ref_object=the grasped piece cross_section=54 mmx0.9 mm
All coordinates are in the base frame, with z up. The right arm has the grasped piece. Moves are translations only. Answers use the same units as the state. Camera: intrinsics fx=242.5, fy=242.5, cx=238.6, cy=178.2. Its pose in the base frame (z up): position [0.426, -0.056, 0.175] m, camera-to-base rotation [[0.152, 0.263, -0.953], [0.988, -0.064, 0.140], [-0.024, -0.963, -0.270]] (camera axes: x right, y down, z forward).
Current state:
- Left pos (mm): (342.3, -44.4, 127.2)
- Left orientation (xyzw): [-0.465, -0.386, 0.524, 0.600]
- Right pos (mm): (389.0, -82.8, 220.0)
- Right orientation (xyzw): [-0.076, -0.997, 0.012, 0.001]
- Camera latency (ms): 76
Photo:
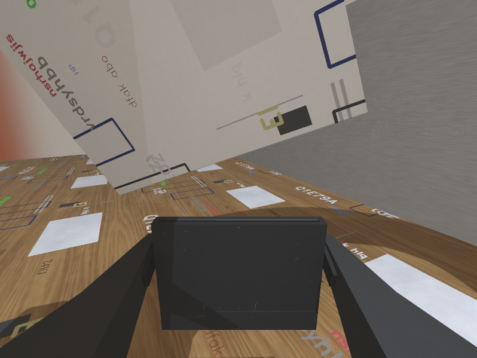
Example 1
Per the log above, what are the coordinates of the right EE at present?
(389.0, -82.8, 220.0)
